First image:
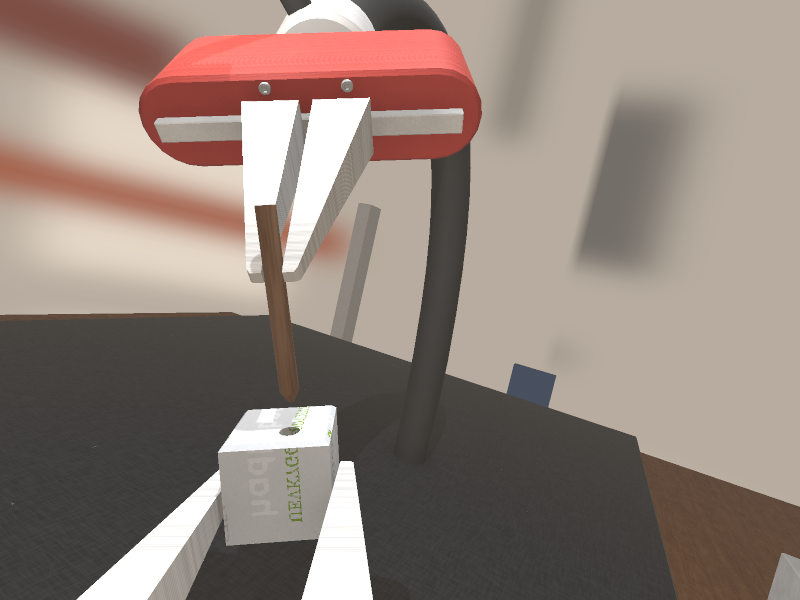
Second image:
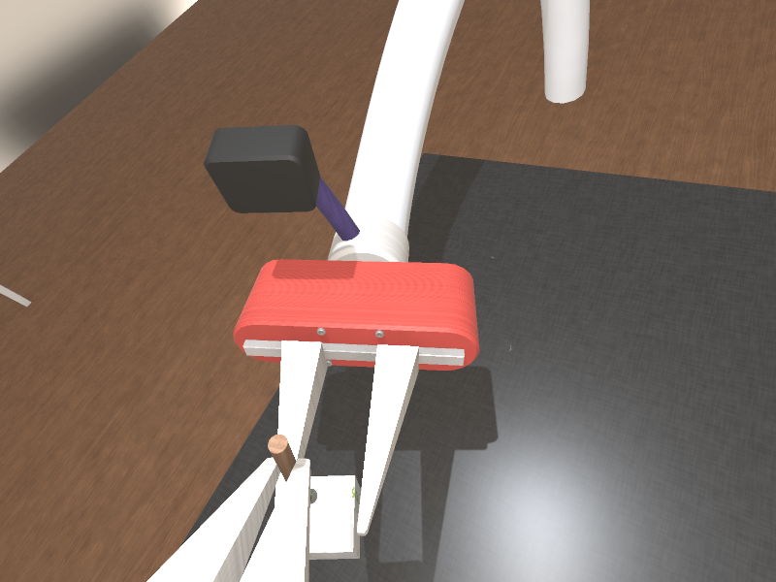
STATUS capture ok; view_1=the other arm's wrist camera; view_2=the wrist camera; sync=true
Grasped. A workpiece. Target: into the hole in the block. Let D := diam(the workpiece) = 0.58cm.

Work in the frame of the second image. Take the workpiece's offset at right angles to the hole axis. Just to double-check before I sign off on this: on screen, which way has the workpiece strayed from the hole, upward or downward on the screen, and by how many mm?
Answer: Downward, 4 mm

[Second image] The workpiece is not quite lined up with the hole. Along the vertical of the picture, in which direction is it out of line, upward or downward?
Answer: Downward

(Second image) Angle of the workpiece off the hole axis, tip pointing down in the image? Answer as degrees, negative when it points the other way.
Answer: 5

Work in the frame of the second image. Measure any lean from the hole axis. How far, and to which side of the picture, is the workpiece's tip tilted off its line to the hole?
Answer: 2° to the left
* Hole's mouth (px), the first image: (289, 431)
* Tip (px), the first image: (291, 401)
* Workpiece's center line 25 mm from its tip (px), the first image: (280, 321)
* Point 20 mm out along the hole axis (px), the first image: (285, 365)
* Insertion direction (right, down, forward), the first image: [0.03, 0.99, 0.13]
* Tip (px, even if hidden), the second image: (305, 501)
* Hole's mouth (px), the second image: (310, 496)
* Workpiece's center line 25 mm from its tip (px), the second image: (295, 481)
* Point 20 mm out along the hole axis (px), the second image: (300, 485)
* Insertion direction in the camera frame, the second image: [0.04, 0.60, 0.80]
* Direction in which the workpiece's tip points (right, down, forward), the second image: [0.00, 0.67, 0.74]
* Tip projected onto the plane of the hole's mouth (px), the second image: (308, 505)
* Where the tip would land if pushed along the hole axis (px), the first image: (292, 426)

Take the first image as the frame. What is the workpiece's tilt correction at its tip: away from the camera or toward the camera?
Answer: The tip needs 5° toward the camera.

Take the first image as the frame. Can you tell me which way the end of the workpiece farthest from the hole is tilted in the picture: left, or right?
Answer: Left
